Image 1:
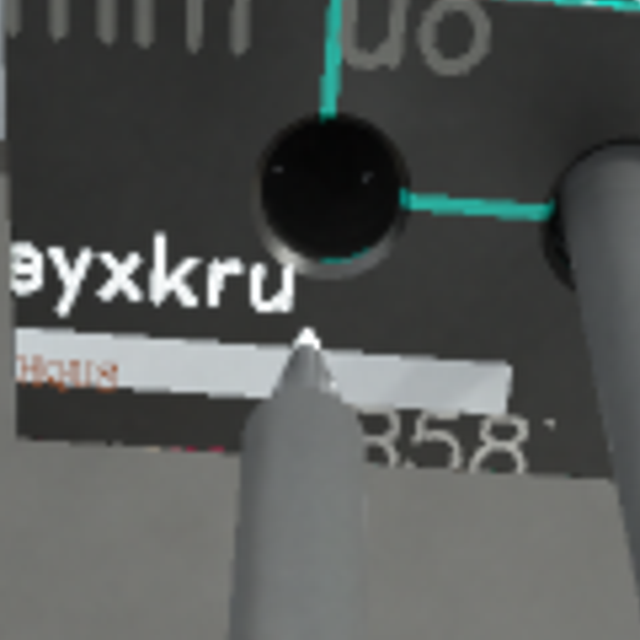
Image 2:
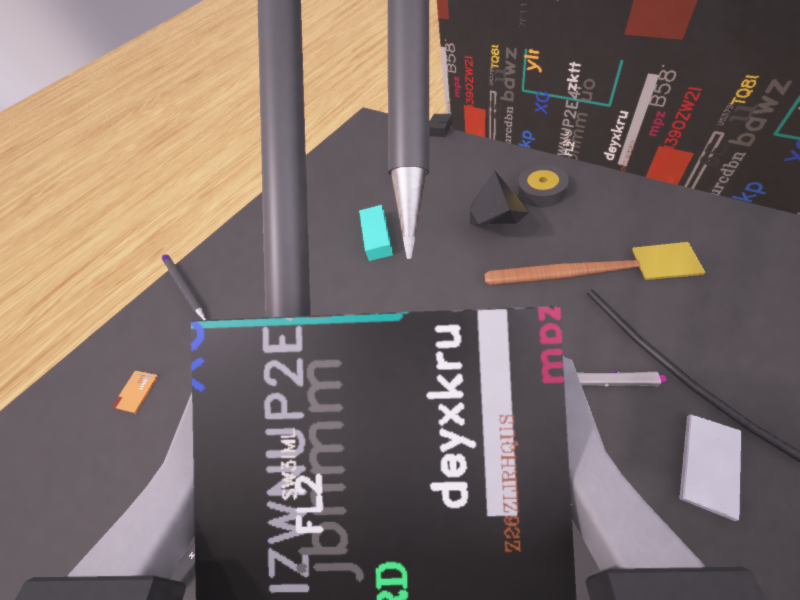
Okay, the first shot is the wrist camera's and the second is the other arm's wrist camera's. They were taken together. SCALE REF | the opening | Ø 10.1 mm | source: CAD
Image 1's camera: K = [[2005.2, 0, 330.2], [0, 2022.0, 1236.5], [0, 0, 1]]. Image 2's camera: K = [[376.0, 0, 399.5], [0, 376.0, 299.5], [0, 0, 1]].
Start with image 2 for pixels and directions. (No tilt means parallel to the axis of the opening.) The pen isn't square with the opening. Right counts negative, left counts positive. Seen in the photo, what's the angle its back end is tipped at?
-2°
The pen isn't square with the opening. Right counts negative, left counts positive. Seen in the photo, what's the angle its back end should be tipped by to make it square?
2°
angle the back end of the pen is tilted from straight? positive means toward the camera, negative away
+4°
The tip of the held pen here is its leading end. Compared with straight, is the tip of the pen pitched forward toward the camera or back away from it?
The tip is pitched back away from the camera.
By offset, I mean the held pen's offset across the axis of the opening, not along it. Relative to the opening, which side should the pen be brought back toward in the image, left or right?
Left
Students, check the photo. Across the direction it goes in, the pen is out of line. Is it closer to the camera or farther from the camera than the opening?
Farther
